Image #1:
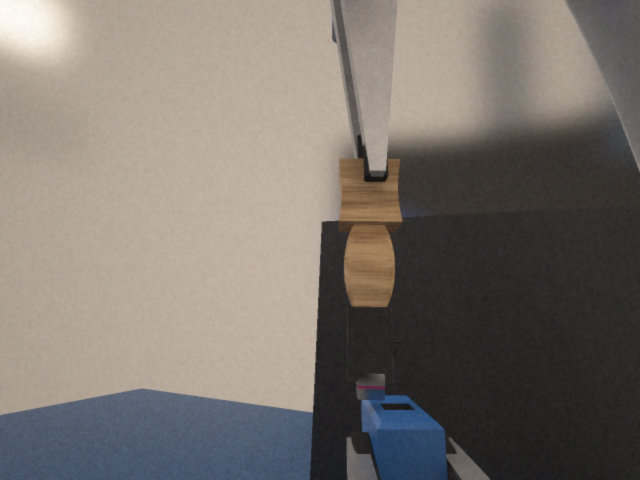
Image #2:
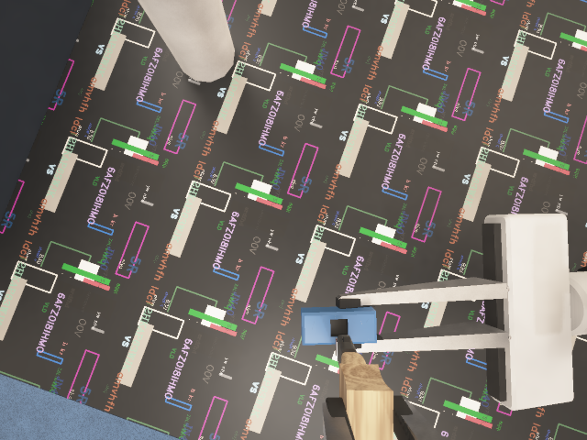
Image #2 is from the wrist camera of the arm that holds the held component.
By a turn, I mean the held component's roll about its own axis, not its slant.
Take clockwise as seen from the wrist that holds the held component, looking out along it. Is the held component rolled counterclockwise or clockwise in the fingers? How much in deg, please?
clockwise, 2 deg
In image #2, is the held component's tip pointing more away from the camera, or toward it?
away
